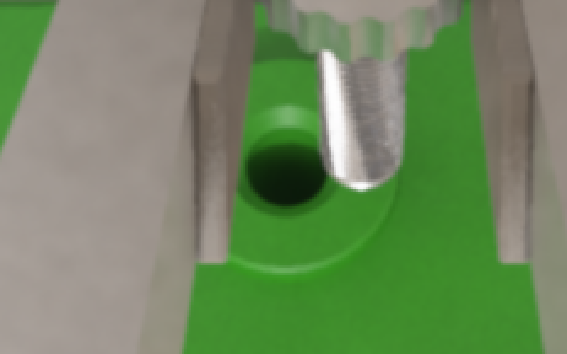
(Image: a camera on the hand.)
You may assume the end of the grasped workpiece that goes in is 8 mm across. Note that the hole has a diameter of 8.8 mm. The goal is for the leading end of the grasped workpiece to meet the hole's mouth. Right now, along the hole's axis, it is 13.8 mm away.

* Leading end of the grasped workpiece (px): (361, 151)
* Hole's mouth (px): (286, 160)
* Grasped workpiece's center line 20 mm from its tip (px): (361, 66)
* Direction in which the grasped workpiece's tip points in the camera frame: [0.00, 0.54, 0.84]
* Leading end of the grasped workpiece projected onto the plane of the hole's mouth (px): (363, 201)
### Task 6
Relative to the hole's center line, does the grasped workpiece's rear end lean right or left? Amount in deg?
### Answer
1° right
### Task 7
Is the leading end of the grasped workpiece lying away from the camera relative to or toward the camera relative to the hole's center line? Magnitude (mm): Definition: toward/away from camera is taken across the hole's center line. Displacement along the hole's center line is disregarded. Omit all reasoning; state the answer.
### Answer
5.0 mm toward
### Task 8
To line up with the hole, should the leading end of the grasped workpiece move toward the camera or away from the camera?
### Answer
Away
